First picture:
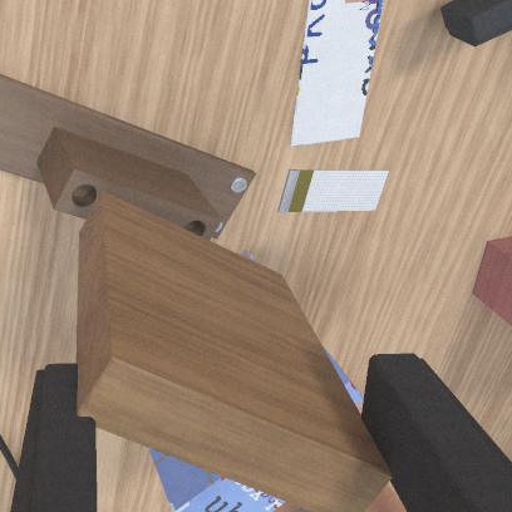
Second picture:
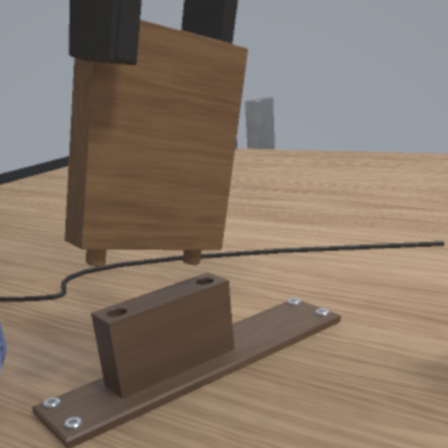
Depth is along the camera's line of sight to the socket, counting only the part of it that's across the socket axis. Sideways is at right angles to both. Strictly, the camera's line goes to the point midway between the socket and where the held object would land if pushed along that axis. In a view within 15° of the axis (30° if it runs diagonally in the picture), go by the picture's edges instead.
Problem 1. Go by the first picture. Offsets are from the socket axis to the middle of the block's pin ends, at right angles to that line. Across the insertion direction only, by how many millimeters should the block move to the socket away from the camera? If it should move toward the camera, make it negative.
-3.8 mm
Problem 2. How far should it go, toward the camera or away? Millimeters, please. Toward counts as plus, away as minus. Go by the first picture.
+3.8 mm
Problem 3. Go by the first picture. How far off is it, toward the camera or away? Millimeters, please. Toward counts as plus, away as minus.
-3.8 mm
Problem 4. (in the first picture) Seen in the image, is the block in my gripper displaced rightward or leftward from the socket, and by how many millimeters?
Rightward, 4.7 mm
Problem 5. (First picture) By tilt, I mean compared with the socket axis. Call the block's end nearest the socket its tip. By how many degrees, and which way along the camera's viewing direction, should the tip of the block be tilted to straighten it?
13° toward the camera
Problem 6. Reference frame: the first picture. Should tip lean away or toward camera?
toward
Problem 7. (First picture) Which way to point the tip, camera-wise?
Toward the camera.
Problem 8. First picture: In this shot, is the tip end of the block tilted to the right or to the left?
It's tilted to the right.
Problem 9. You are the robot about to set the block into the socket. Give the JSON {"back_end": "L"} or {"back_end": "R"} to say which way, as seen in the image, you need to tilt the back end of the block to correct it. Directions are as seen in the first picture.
{"back_end": "R"}
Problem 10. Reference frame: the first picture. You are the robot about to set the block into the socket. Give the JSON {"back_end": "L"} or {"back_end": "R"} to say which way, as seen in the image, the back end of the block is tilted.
{"back_end": "L"}
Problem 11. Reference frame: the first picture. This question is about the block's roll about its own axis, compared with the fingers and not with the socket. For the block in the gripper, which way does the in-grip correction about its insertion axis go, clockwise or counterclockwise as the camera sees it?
counterclockwise
